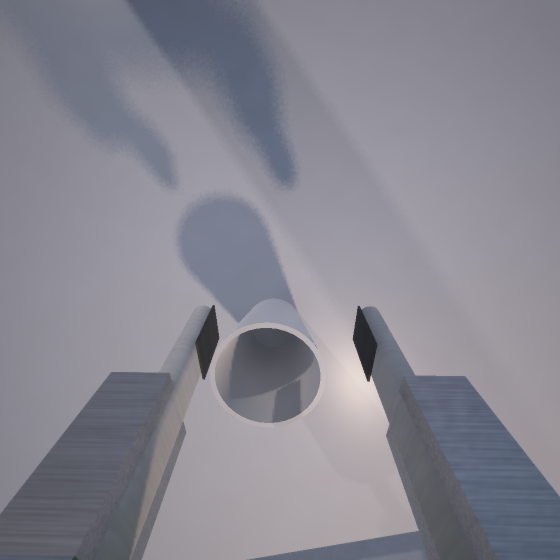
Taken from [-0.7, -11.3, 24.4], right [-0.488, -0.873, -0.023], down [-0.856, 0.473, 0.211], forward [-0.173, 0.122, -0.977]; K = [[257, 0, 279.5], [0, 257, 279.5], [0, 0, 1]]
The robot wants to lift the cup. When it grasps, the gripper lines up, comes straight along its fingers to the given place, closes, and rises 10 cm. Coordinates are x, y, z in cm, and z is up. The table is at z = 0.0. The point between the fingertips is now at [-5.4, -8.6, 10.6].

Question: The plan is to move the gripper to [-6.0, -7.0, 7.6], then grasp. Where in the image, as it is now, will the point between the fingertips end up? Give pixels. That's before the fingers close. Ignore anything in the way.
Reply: [269, 323]

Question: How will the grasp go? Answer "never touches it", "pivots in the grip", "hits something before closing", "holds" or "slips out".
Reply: holds

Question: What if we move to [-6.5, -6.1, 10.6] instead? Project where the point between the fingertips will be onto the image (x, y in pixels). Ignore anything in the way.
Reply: [256, 357]

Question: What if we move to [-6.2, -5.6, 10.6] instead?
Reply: [246, 356]
